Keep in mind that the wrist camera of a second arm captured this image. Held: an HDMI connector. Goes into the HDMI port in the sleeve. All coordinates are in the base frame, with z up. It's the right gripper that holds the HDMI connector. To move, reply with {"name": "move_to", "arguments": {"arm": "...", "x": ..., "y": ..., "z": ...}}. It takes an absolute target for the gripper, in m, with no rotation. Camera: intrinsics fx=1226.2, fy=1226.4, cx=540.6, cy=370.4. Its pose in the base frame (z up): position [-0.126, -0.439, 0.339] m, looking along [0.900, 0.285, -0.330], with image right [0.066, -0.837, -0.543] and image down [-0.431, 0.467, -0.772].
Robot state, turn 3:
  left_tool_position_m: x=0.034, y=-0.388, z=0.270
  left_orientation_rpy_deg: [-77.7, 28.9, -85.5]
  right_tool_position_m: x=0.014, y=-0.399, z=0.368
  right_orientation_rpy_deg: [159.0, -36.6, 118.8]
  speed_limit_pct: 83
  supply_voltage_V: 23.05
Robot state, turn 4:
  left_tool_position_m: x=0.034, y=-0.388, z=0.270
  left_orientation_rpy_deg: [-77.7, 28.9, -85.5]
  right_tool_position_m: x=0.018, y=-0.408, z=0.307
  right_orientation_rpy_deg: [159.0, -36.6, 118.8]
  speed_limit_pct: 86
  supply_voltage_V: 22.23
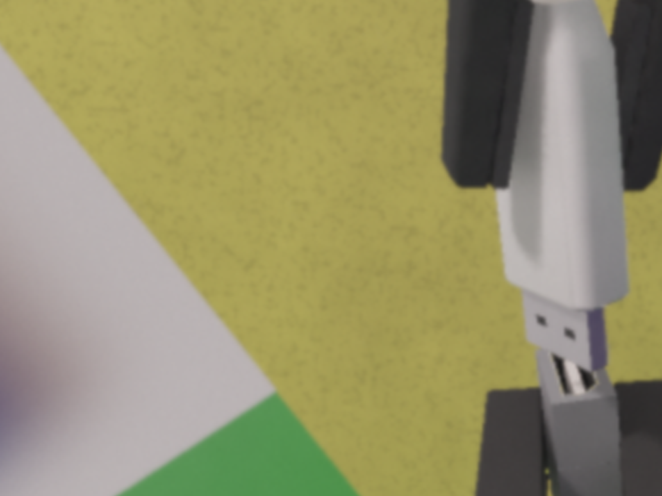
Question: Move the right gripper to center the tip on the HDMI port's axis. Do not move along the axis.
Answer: {"name": "move_to", "arguments": {"arm": "right", "x": 0.028, "y": -0.407, "z": 0.307}}
